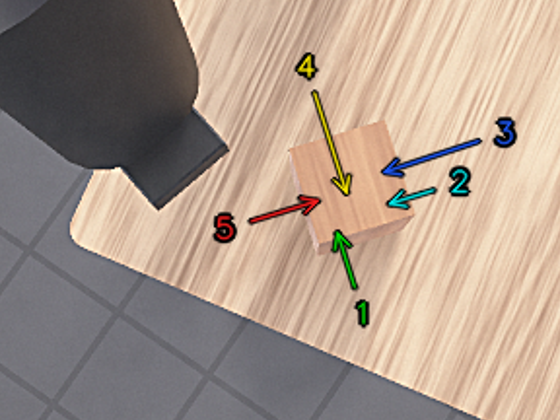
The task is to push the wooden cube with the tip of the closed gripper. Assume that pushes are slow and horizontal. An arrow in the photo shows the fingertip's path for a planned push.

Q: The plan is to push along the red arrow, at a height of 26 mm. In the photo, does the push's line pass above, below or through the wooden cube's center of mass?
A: Through it

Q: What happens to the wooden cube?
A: It slides along with almost no turn.
